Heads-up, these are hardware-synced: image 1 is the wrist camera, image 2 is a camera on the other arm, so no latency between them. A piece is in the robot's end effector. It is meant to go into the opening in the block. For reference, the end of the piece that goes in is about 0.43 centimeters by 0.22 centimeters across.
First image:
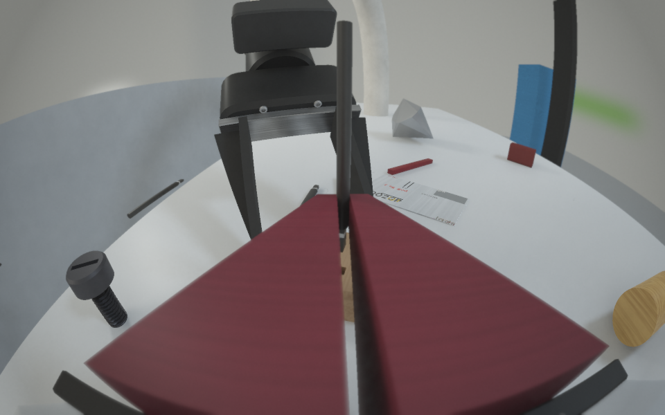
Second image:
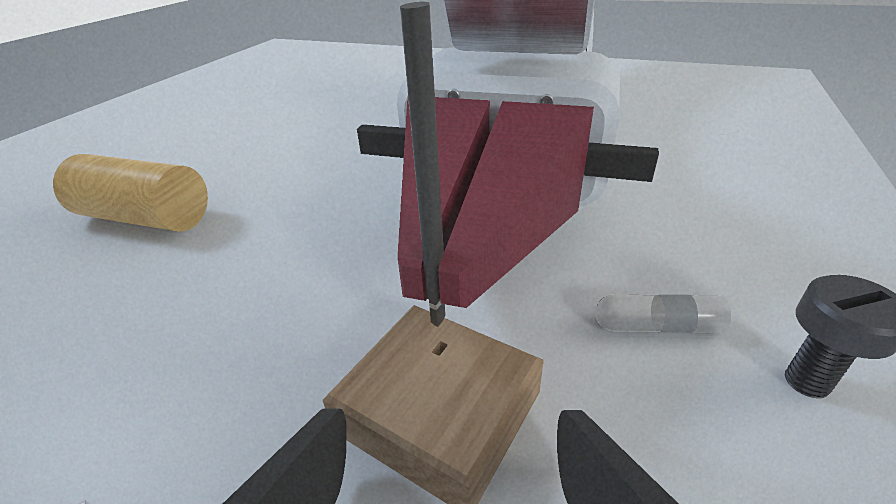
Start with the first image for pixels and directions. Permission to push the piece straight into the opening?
Yes. It's lined up and straight, so push it straight in.
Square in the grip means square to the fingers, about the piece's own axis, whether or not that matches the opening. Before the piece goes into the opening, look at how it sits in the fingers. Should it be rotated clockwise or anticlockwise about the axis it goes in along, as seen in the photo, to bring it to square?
It should be rotated anticlockwise.
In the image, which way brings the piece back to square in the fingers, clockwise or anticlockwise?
anticlockwise
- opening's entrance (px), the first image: (341, 270)
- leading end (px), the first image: (341, 250)
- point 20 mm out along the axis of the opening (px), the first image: (342, 229)
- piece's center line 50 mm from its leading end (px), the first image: (344, 116)
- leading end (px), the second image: (438, 323)
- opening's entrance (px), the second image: (439, 348)
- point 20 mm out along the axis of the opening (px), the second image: (435, 297)
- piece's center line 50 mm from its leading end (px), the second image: (426, 157)
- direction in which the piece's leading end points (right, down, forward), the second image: [0.04, 0.80, 0.60]
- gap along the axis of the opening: 10 mm
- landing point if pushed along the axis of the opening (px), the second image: (440, 348)
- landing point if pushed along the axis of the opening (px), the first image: (341, 270)
